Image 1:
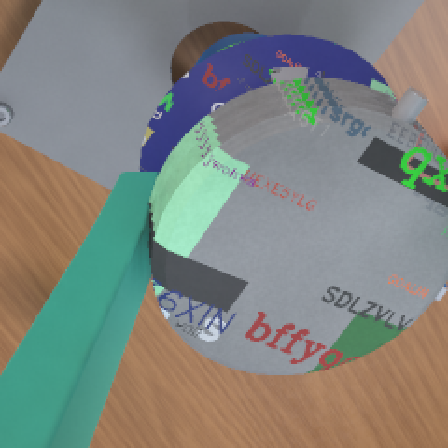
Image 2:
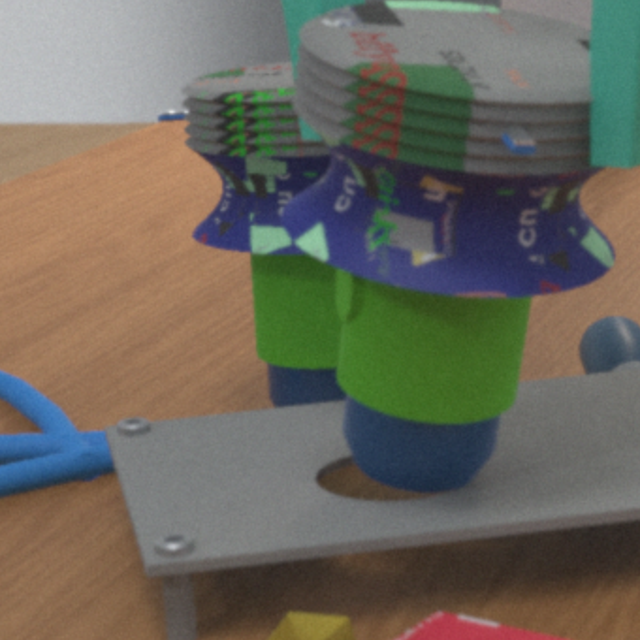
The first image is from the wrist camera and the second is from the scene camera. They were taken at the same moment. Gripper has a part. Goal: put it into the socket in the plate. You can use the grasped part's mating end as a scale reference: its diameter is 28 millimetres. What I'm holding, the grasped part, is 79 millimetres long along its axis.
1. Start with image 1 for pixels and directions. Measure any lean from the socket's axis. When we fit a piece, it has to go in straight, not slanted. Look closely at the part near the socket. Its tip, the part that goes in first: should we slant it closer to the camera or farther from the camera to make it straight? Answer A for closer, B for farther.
A
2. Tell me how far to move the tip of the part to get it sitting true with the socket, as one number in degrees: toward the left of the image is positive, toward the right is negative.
-12°
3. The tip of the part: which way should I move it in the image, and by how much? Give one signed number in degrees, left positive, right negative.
-12°
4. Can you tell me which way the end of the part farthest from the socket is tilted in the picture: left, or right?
Right
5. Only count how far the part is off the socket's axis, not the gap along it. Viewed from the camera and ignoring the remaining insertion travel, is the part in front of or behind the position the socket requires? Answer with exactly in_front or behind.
in_front
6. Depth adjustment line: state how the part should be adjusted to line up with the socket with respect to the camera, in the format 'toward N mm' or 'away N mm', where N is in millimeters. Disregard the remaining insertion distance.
away 1.5 mm
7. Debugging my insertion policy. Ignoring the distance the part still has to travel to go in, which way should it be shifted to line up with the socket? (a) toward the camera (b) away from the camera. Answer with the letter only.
b
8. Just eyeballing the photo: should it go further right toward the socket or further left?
It should go further left.
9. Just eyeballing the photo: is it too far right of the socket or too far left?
It's too far right.
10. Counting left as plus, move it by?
4.0 mm
